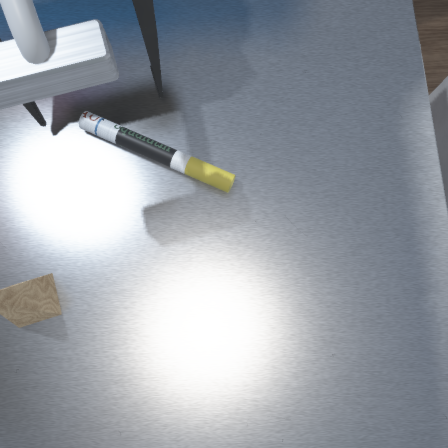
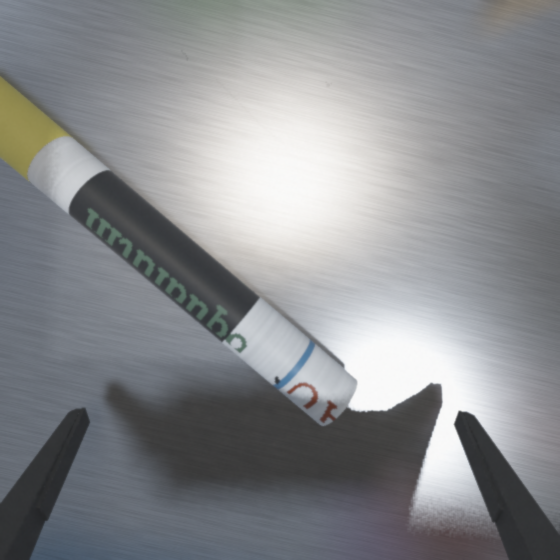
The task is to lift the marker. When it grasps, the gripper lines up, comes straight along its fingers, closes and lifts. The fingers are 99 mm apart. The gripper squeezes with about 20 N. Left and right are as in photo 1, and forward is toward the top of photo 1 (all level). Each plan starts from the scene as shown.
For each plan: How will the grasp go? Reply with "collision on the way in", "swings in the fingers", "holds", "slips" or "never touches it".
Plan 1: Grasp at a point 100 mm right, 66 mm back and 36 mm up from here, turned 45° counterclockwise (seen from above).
never touches it
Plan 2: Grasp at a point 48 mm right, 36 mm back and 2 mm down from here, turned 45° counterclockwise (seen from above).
holds
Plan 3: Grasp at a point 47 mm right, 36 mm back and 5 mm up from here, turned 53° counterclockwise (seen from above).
slips
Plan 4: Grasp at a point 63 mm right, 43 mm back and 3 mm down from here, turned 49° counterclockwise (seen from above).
holds
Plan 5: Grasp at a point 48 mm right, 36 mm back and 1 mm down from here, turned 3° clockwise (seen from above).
slips
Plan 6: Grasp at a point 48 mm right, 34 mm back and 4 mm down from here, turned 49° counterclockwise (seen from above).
holds
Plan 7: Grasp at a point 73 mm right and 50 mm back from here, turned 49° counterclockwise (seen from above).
holds
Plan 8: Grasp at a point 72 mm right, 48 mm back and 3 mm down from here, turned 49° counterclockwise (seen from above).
holds
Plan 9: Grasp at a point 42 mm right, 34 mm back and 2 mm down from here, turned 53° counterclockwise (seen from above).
holds
